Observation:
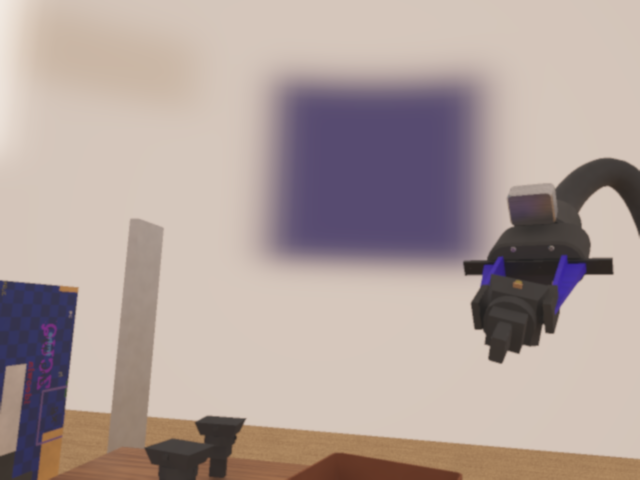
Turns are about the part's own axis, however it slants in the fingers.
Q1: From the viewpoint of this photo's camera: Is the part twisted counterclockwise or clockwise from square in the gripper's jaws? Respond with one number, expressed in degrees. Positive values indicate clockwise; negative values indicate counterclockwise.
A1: +14

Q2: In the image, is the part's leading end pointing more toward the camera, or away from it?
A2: Toward
